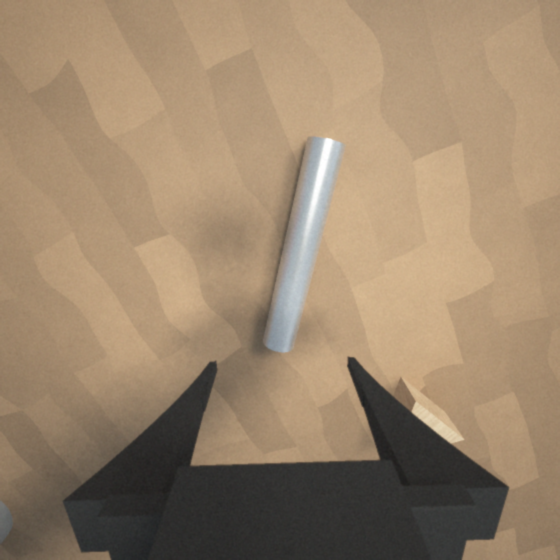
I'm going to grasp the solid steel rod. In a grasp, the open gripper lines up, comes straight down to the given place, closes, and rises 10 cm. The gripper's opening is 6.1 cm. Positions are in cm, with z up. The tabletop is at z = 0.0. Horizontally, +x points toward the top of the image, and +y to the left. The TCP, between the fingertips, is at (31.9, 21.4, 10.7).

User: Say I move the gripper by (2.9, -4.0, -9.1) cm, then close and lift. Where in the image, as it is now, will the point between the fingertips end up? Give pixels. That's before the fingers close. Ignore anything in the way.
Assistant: (335, 255)

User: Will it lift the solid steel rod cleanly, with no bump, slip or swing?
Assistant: No

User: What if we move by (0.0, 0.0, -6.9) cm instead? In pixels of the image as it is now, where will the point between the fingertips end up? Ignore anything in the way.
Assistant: (280, 303)

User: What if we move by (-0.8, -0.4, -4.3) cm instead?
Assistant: (287, 332)

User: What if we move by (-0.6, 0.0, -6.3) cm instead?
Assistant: (280, 316)

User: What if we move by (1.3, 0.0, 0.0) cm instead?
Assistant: (282, 338)

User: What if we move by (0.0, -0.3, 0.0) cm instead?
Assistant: (289, 363)

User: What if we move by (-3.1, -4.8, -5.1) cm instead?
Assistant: (353, 358)

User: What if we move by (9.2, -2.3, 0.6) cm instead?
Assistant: (347, 149)
